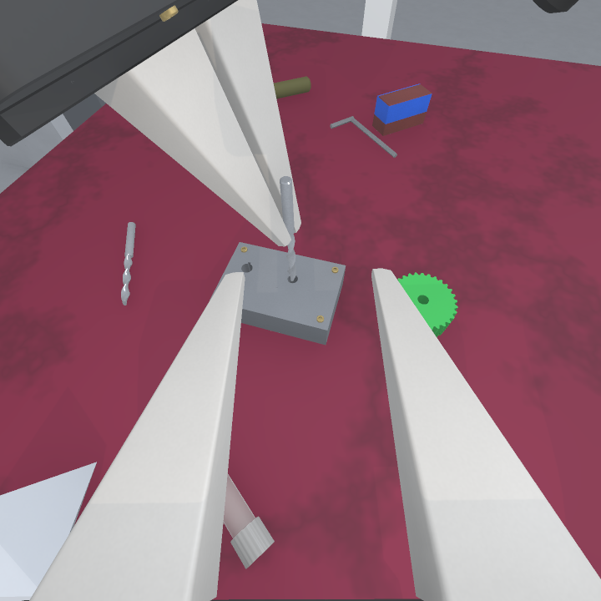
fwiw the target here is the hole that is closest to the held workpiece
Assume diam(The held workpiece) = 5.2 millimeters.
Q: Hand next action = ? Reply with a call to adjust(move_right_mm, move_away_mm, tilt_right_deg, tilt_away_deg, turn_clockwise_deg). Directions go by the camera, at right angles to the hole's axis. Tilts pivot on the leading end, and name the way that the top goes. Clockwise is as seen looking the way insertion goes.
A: adjust(0.1, 0.2, 0, 0, 0)
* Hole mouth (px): (292, 278)
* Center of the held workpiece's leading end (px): (292, 277)
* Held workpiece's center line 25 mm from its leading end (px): (290, 250)
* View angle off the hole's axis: 35.3°
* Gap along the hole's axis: 1 mm
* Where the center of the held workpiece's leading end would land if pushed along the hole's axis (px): (292, 279)
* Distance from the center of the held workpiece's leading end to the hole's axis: 0 mm
